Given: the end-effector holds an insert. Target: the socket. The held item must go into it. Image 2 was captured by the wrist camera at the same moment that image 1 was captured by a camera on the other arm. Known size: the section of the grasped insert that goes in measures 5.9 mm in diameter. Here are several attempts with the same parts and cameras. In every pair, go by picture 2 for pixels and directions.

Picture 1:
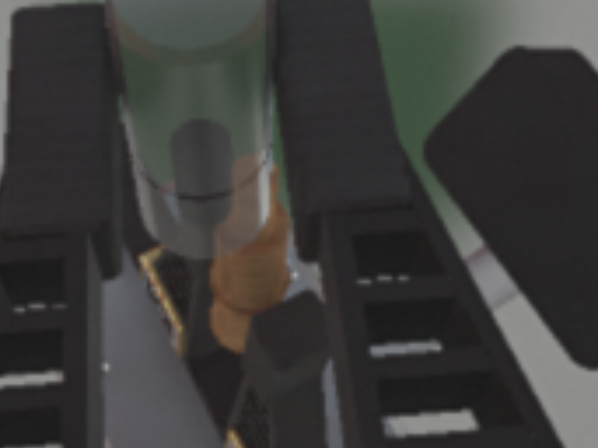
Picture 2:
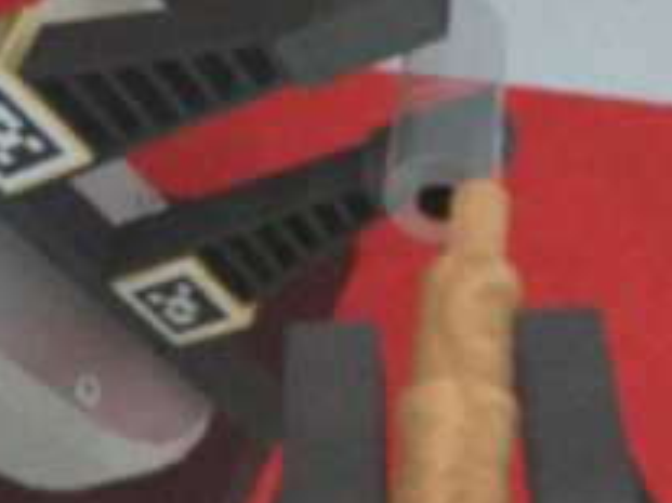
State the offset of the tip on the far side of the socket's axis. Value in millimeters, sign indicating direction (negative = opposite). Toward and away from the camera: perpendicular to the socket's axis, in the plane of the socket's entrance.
-9.5
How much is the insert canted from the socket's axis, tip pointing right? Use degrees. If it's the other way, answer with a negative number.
2

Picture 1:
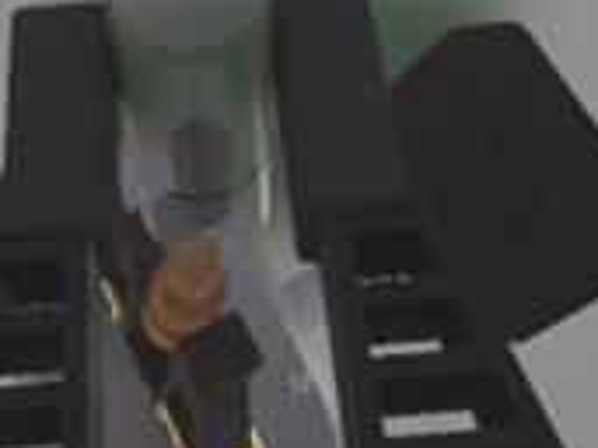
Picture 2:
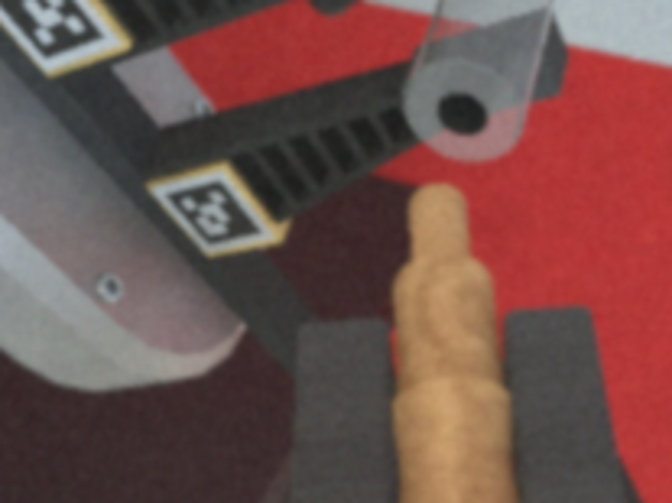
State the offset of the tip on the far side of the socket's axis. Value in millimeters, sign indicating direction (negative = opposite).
1.3
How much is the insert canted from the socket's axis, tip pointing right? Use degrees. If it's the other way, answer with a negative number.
-15

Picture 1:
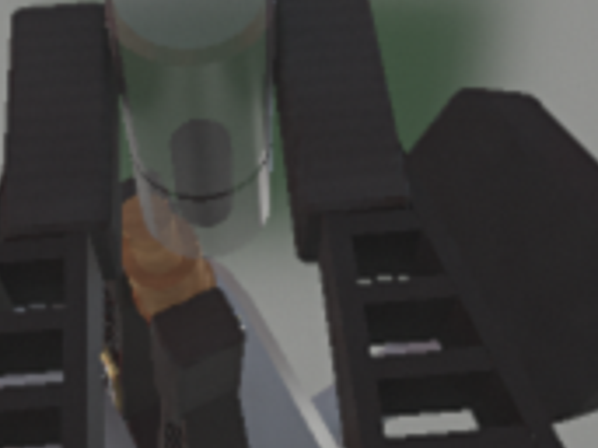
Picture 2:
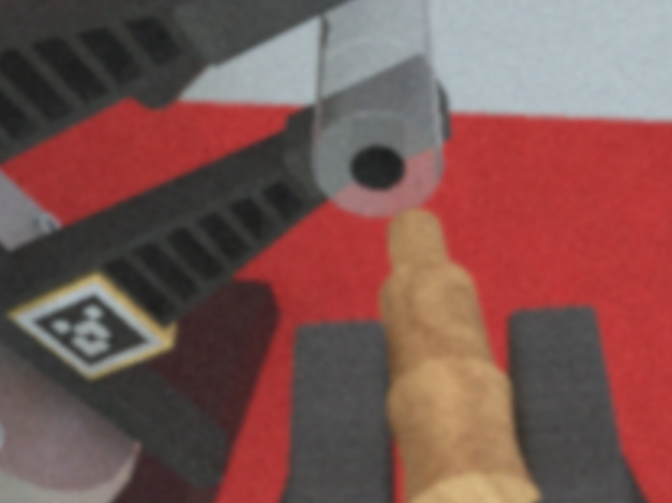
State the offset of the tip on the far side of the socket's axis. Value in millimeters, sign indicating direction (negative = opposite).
5.8
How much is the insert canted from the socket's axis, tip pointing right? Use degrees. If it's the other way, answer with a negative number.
-5

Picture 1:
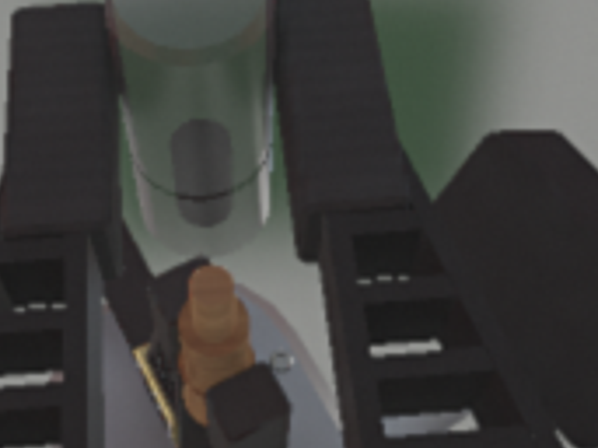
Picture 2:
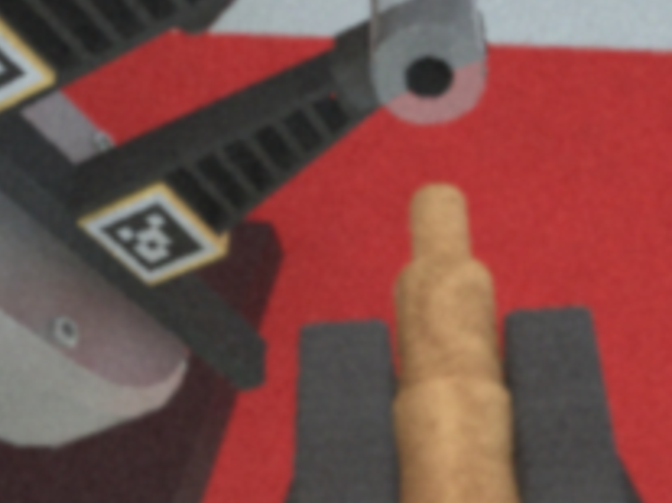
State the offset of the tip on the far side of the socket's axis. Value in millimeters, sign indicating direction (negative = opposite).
0.0
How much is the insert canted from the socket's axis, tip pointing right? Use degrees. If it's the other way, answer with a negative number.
0

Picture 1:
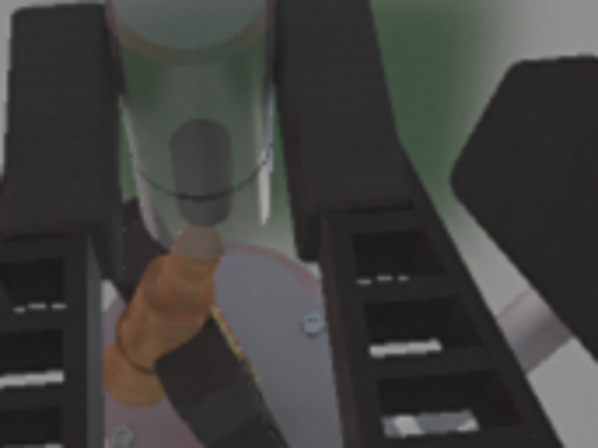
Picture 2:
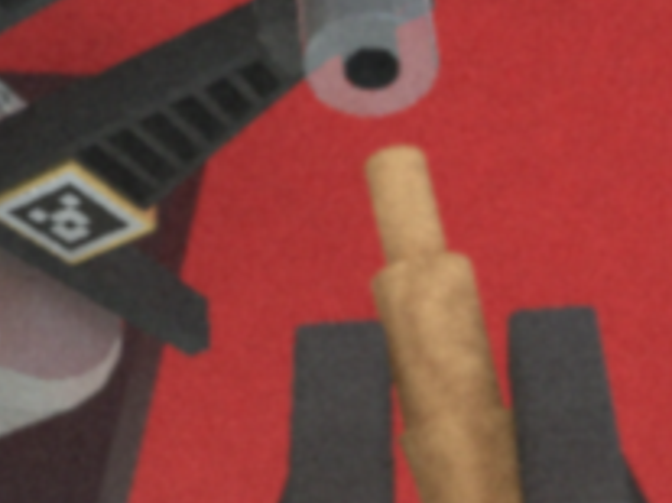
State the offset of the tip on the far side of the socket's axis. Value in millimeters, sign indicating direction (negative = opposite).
0.5
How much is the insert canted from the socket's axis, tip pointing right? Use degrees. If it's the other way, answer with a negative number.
-6

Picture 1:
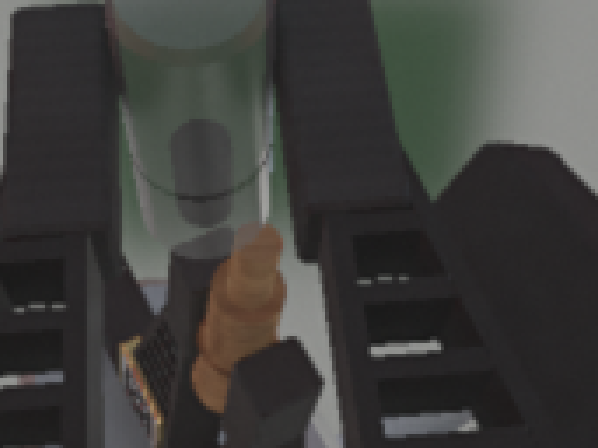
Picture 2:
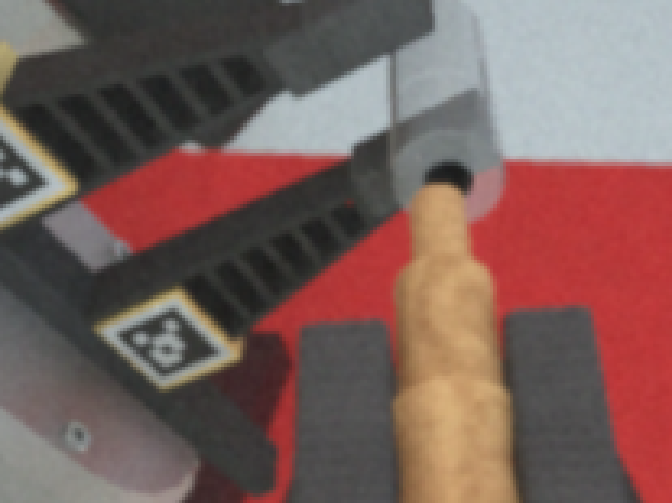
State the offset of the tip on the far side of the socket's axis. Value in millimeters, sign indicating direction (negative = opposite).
-6.0
